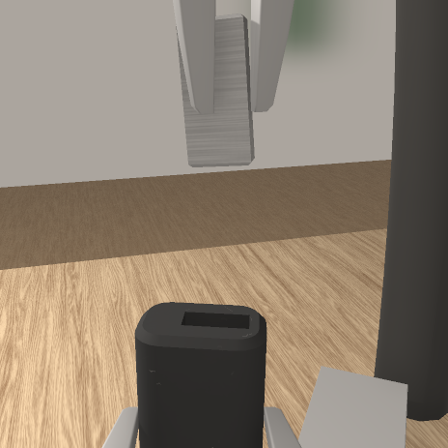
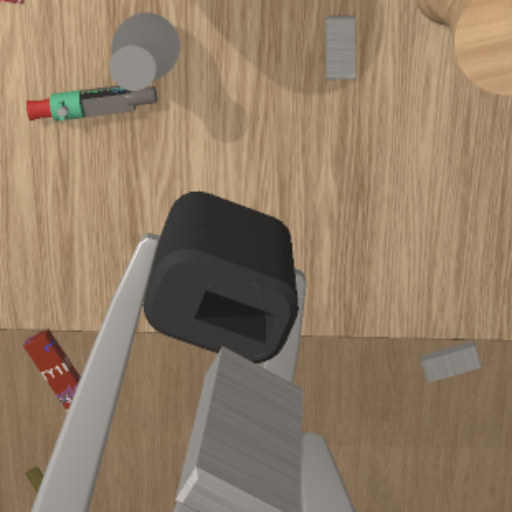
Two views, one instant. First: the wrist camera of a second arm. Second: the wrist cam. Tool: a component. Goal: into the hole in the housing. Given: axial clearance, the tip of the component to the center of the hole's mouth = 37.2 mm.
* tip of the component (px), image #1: (222, 164)
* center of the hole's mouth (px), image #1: (216, 320)
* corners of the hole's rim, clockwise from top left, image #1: (185, 311), (249, 315), (249, 328), (180, 325)
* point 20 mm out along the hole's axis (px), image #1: (216, 243)
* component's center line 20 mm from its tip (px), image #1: (216, 80)
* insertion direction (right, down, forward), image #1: [0.00, 0.96, 0.28]
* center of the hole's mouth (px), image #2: (236, 317)
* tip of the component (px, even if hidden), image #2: (254, 378)
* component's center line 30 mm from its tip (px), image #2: (238, 494)
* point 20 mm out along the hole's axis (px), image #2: (234, 368)
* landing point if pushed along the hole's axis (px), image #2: (254, 280)
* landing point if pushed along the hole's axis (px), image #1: (220, 303)

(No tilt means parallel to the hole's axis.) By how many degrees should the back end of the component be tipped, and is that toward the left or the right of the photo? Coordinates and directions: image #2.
4°, toward the right.

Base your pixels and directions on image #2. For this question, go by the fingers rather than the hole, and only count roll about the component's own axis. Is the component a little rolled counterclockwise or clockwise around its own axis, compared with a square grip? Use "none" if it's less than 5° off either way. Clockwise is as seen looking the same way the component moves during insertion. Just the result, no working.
clockwise

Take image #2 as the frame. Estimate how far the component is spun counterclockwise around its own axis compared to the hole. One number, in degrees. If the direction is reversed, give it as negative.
-7

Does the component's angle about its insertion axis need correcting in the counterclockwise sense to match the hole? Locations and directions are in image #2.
Yes.

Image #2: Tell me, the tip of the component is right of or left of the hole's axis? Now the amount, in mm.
right, 3.7 mm

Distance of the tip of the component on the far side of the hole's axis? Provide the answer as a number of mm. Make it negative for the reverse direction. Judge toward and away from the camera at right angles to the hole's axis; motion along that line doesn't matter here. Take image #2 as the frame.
-8.7

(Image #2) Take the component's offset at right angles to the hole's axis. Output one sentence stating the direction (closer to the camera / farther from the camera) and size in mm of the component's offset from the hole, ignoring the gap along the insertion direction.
The component is 8.7 mm closer to the camera.

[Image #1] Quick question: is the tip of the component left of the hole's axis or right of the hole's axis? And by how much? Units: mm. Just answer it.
right, 1.1 mm

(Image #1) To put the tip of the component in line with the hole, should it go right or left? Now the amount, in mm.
left, 1.1 mm
